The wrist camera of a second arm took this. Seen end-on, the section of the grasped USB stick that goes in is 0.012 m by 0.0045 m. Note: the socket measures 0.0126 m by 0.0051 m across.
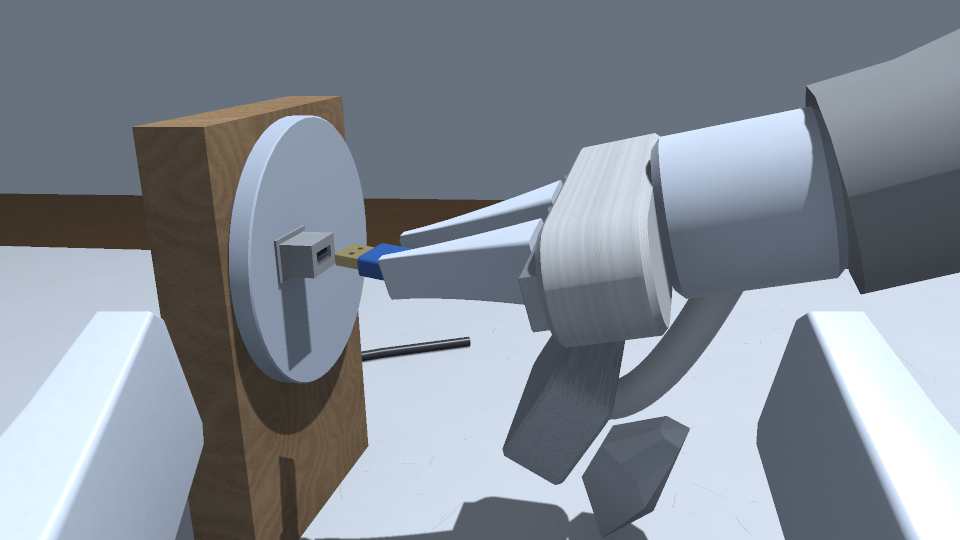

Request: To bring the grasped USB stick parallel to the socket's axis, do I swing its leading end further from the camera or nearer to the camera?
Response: Nearer
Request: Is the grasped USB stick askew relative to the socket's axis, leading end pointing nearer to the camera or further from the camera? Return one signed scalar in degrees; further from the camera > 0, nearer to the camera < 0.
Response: 13.9
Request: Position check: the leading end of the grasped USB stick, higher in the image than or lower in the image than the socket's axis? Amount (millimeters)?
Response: Higher, 0.6 mm
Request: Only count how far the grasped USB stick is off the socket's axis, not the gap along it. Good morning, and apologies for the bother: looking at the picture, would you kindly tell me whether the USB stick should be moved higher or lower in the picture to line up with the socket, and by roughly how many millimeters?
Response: Lower, by 0.6 mm
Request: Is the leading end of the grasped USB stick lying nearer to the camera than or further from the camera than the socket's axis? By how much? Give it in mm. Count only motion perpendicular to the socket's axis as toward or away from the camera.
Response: Nearer, 2.8 mm
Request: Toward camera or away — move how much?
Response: 2.8 mm away from the camera.
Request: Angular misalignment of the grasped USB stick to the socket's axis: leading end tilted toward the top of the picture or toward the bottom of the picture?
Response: Up
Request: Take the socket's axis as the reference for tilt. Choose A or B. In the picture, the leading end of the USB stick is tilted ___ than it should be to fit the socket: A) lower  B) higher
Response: B
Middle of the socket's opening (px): [324, 255]
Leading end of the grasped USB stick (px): [344, 254]
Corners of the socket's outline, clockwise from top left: [316, 253], [330, 244], [331, 256], [317, 266]
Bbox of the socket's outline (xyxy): [316, 244, 331, 266]
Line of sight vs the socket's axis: 65.6°
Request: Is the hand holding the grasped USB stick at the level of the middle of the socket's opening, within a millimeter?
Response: No
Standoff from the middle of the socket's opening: 9.6 mm
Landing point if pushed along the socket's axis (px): [321, 253]
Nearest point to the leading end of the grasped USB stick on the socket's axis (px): [347, 256]
